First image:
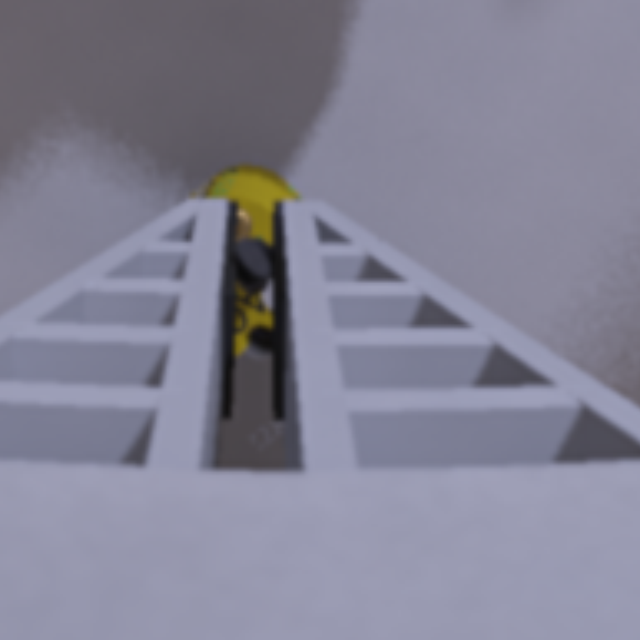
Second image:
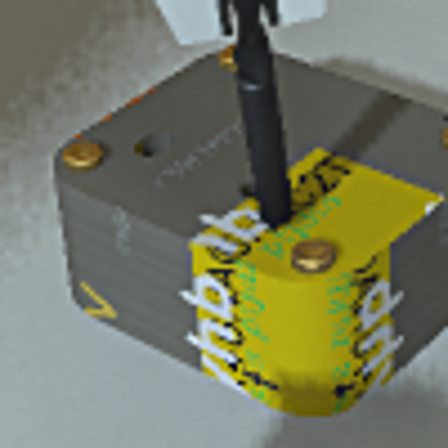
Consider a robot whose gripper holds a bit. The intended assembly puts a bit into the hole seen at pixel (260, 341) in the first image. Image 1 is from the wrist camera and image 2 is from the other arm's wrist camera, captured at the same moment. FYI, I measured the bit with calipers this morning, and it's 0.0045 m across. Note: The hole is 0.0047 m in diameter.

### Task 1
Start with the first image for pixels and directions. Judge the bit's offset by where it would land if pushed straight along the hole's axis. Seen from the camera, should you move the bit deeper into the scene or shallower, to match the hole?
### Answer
Deeper

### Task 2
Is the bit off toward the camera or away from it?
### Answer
toward

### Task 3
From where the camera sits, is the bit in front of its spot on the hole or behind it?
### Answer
in front

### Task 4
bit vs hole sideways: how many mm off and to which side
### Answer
4 mm, left

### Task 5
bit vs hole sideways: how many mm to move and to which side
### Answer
4 mm, right

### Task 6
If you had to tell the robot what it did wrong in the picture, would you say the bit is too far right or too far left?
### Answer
I'd say it's too far left.

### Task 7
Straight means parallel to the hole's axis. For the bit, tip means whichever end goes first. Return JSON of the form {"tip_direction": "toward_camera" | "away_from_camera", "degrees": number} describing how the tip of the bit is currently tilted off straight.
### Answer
{"tip_direction": "away_from_camera", "degrees": 20.0}

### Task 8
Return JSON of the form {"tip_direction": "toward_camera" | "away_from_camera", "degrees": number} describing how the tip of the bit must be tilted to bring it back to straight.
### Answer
{"tip_direction": "toward_camera", "degrees": 20.0}
